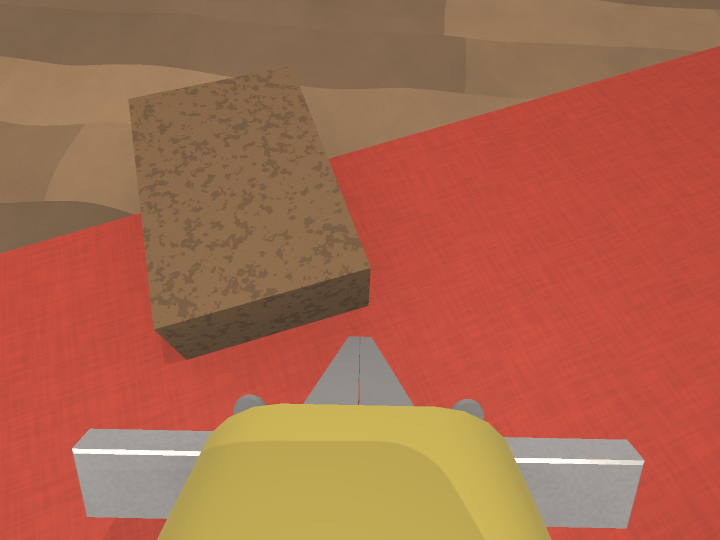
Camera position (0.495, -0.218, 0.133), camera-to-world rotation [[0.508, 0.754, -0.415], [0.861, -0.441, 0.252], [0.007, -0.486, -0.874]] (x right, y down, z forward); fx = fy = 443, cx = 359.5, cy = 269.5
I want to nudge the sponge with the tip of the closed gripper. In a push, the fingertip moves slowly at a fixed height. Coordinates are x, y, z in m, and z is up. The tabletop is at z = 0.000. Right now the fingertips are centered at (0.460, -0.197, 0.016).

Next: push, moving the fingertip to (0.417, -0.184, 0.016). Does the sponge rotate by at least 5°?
Yes
